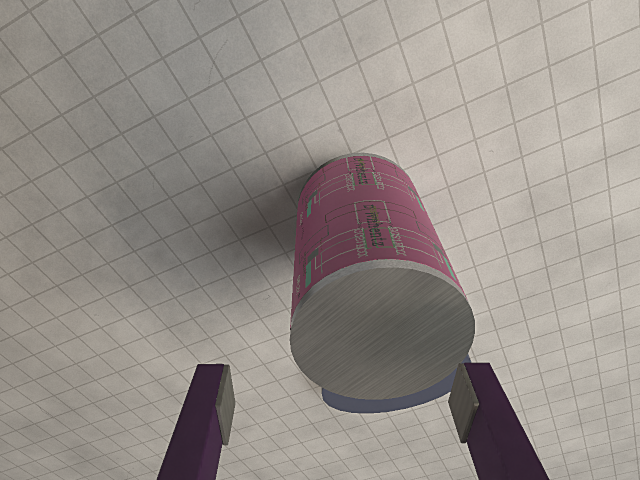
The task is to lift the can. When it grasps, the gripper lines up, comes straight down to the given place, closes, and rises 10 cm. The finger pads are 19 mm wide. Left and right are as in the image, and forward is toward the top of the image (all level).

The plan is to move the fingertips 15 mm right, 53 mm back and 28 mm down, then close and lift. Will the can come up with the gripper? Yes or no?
No
